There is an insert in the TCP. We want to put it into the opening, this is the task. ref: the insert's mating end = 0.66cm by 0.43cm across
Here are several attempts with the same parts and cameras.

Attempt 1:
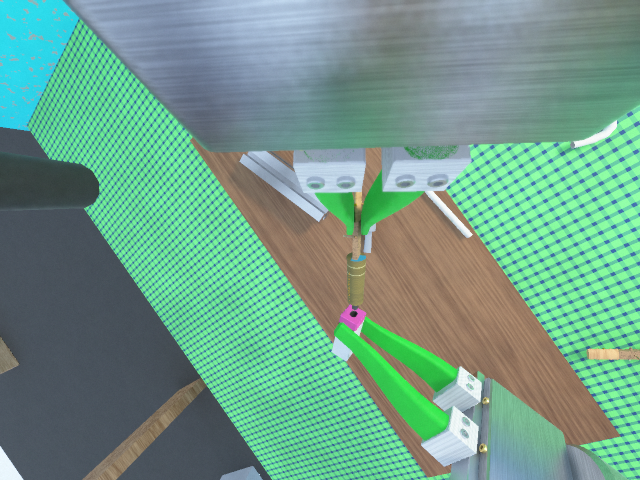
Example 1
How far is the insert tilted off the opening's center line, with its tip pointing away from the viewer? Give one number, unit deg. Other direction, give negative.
-2
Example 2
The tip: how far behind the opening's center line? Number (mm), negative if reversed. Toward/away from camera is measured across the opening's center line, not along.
-6.1
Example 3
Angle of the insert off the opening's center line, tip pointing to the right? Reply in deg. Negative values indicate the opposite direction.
+11
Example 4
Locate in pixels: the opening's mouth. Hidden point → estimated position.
(353, 313)
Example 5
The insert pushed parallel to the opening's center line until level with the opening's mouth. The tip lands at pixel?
(351, 319)
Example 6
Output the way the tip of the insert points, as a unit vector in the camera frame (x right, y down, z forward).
[0.03, 0.92, 0.39]

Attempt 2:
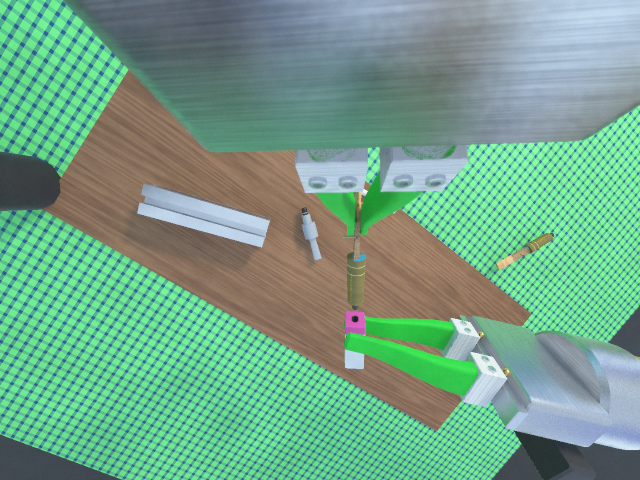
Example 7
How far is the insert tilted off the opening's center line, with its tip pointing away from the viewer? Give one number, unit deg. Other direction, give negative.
0
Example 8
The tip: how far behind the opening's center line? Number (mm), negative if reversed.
0.0
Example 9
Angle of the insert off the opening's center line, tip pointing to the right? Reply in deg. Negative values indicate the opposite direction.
0
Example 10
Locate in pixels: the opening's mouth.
(354, 318)
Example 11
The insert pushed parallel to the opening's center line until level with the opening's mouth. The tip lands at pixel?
(354, 318)
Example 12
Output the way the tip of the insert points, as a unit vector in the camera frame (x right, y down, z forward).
[0.03, 0.92, 0.39]

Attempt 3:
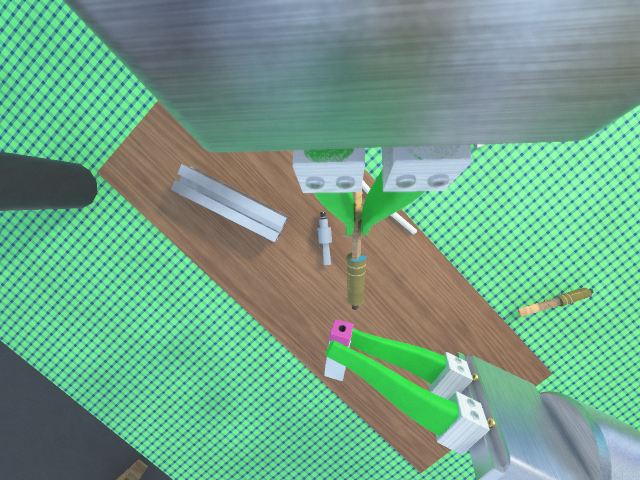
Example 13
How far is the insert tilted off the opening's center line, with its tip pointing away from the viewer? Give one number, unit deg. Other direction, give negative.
+3
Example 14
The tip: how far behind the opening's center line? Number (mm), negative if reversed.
+5.4
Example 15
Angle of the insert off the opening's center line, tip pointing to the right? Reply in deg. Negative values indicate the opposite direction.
+7
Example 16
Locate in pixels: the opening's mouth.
(342, 328)
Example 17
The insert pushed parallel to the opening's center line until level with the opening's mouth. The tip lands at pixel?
(351, 325)
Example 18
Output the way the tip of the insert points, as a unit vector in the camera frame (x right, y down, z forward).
[0.03, 0.92, 0.39]
